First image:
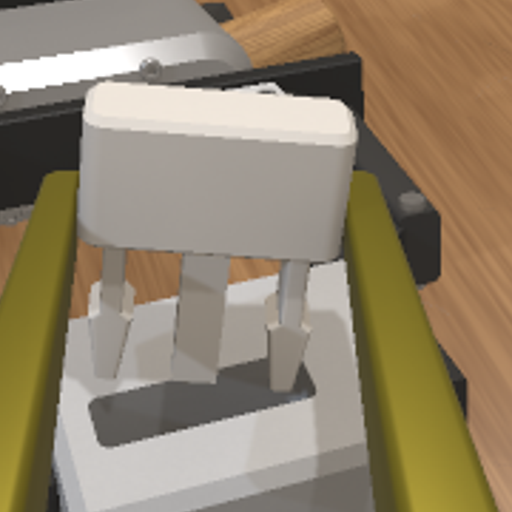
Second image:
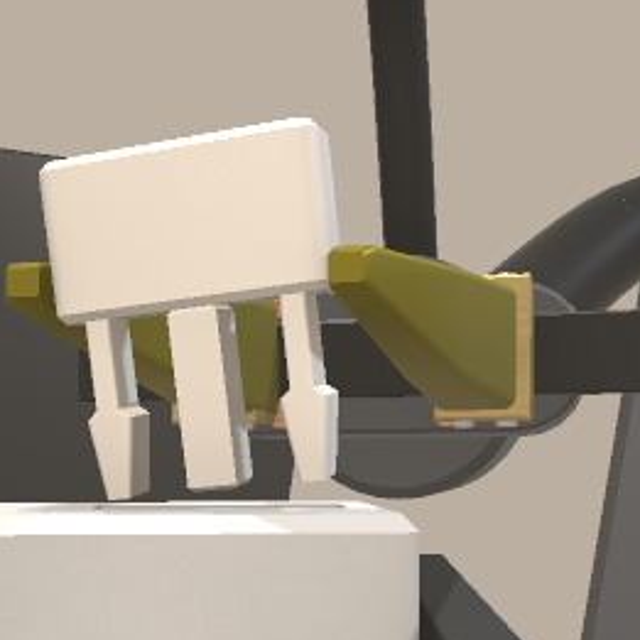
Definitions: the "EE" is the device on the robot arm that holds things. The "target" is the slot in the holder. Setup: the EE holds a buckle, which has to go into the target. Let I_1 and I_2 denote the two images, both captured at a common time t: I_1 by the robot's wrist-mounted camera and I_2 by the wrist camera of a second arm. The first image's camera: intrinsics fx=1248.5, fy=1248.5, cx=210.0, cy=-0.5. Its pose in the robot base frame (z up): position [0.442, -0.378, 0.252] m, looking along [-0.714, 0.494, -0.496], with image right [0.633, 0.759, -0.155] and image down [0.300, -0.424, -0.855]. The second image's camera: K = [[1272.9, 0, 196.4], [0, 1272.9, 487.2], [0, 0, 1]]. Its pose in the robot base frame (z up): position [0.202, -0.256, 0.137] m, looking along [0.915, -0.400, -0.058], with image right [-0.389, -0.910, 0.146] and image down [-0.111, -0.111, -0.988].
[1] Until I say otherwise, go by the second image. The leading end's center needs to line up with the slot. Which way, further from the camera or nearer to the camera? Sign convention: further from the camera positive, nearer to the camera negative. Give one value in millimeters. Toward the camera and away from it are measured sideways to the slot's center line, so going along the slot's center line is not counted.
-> 3.6
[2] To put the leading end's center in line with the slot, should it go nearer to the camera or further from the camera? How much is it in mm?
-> further, 3.6 mm
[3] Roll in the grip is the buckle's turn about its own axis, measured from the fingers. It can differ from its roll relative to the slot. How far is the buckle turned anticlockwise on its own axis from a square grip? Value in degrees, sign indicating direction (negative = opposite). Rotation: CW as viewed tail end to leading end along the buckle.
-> 0
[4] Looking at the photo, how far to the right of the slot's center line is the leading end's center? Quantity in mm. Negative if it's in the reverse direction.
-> 0.3
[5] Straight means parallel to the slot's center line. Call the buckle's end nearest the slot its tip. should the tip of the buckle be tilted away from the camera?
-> no
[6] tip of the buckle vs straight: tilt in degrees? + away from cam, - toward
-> +4°
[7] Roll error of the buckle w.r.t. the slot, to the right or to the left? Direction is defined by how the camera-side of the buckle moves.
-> left
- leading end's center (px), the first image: (193, 365)
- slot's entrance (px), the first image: (203, 398)
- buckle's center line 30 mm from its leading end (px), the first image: (214, 172)
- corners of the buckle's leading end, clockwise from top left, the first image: (98, 339), (288, 352), (292, 391), (94, 378)
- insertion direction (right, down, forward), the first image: [0.00, 0.87, 0.49]
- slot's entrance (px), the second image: (219, 506)
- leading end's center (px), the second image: (221, 486)
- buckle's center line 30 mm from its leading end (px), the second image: (190, 227)
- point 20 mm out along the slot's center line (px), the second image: (218, 338)
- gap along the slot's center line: 2.5 mm
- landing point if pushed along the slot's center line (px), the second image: (221, 507)
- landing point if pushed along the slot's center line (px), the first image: (193, 378)
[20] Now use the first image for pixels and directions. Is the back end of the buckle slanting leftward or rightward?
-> It slants rightward.
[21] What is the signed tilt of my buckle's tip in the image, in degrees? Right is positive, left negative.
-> -5°
